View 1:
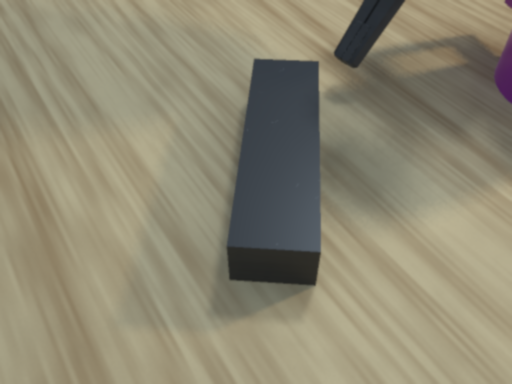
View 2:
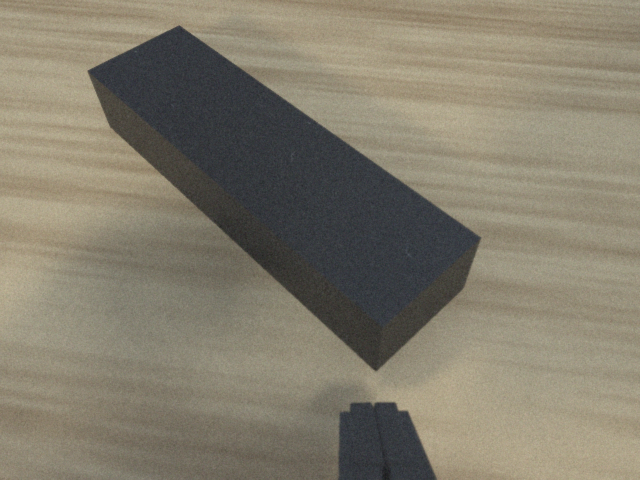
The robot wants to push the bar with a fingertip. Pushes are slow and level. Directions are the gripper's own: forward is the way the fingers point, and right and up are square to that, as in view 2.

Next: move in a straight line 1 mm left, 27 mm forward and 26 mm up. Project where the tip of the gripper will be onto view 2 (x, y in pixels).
[358, 275]

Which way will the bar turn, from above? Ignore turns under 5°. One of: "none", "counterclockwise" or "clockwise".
counterclockwise

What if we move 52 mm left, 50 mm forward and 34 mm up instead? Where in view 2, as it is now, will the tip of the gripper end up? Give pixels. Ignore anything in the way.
[175, 232]
